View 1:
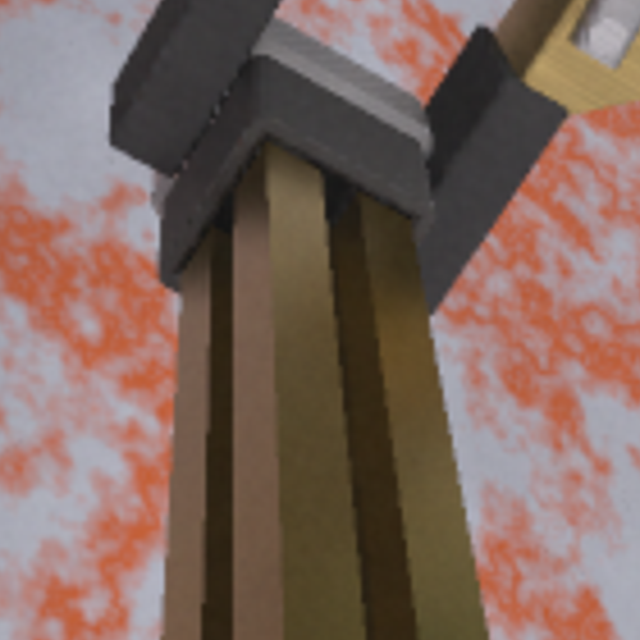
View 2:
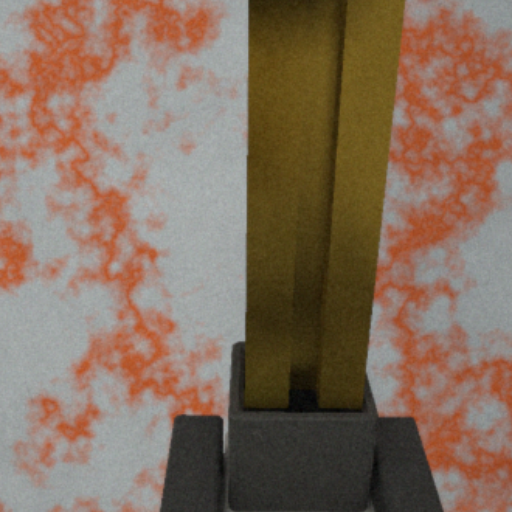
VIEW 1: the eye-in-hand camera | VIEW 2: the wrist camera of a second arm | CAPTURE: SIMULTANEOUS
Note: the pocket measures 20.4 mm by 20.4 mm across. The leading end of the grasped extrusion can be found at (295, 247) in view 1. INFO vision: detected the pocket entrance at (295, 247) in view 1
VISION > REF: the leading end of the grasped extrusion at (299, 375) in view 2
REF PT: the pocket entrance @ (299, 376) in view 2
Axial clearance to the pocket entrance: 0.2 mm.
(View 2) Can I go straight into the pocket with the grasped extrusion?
Yes. It's lined up and straight, so guide it straight in.

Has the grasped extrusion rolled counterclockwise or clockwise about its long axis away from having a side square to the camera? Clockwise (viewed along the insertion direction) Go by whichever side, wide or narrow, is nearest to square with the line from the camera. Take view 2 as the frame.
Counterclockwise
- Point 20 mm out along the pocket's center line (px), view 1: (300, 323)
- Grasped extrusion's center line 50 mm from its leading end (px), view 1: (308, 466)
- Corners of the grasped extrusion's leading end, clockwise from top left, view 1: (266, 140), (410, 220), (322, 348), (181, 274)
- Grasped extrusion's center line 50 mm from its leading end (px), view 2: (314, 94)
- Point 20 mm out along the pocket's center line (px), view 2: (304, 277)
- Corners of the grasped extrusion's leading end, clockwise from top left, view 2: (245, 346), (346, 347), (361, 408), (244, 407)
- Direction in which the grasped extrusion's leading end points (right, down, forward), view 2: [-0.02, 0.90, 0.44]
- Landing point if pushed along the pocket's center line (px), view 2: (299, 376)
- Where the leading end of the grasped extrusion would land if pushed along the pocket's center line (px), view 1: (295, 247)
